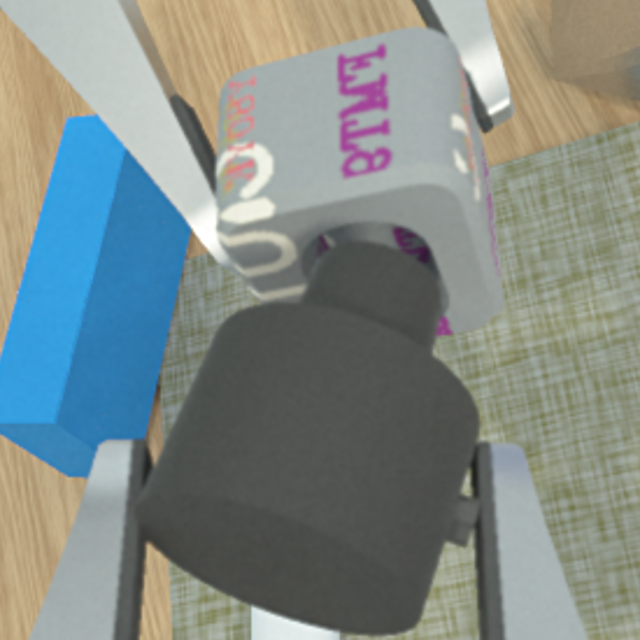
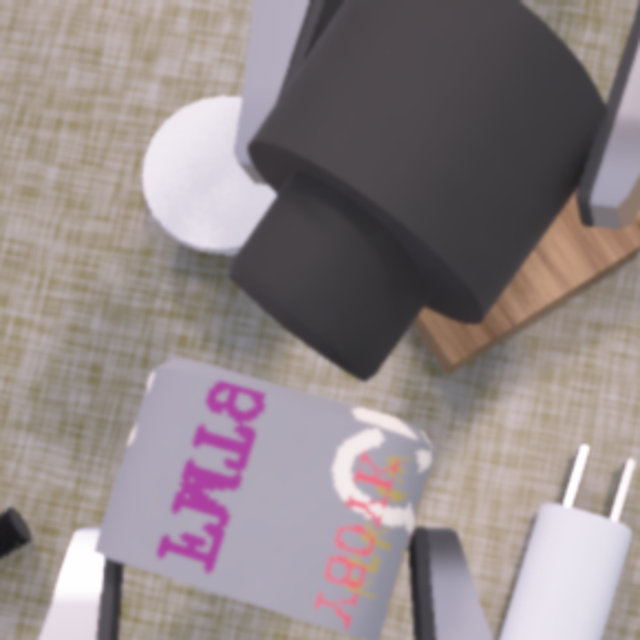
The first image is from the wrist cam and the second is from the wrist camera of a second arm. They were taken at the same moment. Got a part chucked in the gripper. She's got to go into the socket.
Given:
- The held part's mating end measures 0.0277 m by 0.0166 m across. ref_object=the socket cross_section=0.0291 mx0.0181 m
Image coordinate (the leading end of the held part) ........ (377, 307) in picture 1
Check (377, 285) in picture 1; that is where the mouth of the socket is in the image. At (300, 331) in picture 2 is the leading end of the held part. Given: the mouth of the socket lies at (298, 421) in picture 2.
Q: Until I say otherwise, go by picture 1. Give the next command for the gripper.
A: Swing the part's rear end 20° right and 2° farther from the camera, pivoting on its leading end. Twist it 18° counterclockwise, as seen from its rear end. Shift the part 8.7 mm farther from the camera. Then slide it straight in.
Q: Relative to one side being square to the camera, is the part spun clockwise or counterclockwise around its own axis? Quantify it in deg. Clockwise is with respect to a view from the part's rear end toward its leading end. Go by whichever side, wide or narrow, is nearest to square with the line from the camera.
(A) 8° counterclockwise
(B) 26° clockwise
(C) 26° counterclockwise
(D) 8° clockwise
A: A
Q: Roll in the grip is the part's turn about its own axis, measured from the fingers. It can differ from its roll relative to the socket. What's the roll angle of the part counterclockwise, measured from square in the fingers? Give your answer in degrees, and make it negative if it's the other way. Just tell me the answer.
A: 0
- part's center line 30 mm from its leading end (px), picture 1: (299, 510)
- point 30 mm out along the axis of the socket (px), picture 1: (386, 480)
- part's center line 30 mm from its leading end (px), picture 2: (445, 124)
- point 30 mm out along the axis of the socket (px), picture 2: (365, 208)
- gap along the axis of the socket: 9.3 mm
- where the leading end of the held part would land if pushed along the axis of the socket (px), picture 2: (277, 403)
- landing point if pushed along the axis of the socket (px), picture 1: (375, 247)
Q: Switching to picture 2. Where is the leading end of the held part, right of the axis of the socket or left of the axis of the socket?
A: left
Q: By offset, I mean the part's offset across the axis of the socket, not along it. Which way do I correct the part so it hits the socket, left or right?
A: right
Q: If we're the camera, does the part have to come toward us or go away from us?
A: away from us
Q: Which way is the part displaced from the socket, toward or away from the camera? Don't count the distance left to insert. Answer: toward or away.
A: toward
